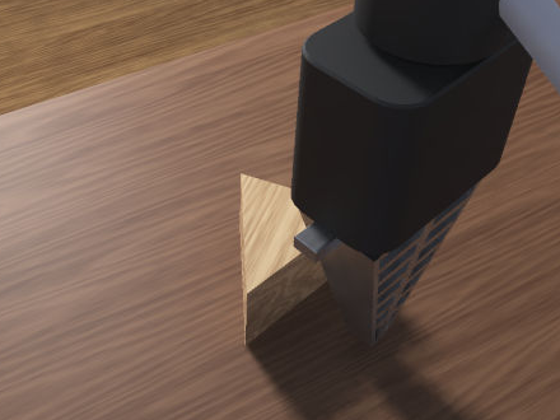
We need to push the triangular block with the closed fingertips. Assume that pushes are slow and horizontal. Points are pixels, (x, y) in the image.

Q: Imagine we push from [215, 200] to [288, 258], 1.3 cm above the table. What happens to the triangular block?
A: It slides, and turns clockwise by about 25° (seen from above).
